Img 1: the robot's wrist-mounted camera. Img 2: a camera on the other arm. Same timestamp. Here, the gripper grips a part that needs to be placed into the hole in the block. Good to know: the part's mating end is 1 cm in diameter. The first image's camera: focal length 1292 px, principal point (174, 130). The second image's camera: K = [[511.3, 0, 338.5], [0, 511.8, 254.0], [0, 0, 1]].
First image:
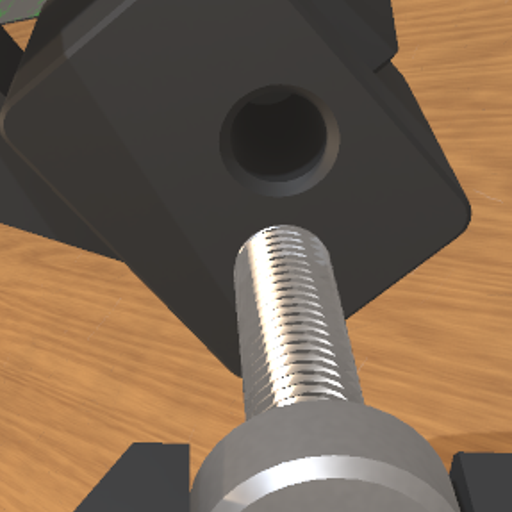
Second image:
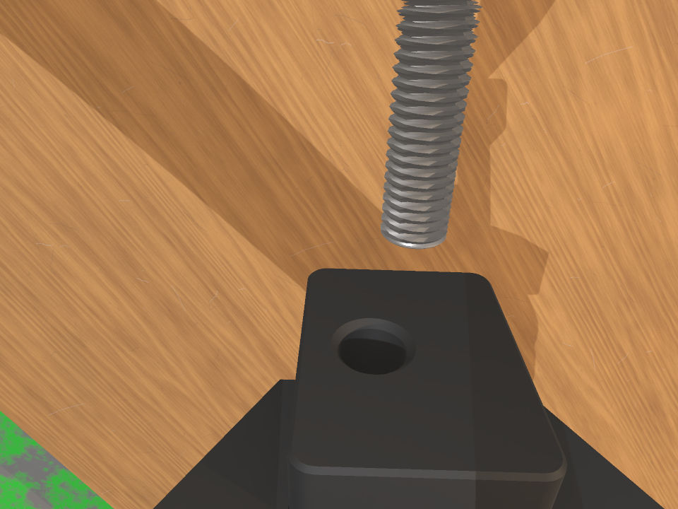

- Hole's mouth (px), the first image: (279, 141)
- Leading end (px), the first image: (282, 267)
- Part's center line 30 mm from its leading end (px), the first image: (308, 437)
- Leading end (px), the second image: (413, 233)
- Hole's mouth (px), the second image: (373, 344)
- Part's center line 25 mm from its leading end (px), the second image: (433, 54)
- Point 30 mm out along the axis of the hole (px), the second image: (387, 162)
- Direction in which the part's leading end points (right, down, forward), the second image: [-0.03, 0.86, 0.51]
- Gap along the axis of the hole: 17.3 mm
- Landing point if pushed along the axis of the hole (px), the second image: (402, 326)
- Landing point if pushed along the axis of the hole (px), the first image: (271, 198)
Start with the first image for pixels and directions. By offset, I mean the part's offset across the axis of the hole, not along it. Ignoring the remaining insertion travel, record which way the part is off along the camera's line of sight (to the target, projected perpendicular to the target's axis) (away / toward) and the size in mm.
Away, 6.6 mm
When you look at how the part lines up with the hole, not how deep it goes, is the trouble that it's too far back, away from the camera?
Yes
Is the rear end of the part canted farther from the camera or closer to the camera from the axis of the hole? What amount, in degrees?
0°
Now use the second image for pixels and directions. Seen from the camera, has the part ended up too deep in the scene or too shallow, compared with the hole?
Too deep
